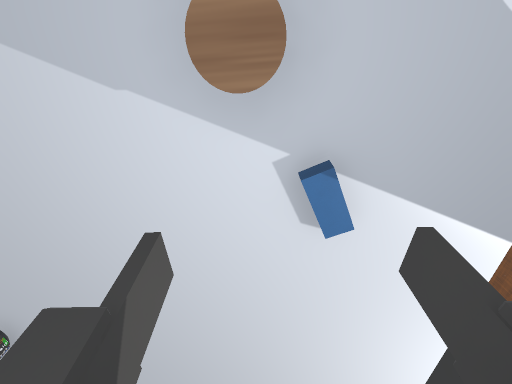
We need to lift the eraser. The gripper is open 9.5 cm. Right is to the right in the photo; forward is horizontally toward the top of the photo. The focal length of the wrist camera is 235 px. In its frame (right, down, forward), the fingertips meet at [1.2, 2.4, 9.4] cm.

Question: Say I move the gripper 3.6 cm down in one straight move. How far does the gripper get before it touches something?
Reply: All the way

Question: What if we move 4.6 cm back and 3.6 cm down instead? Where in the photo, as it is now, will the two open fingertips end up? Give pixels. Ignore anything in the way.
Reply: [200, 264] and [351, 261]

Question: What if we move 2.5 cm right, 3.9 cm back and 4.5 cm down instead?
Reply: [240, 246] and [388, 243]

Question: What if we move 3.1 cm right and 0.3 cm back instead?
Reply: [246, 259] and [482, 255]

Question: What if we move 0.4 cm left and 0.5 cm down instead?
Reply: [163, 245] and [391, 241]
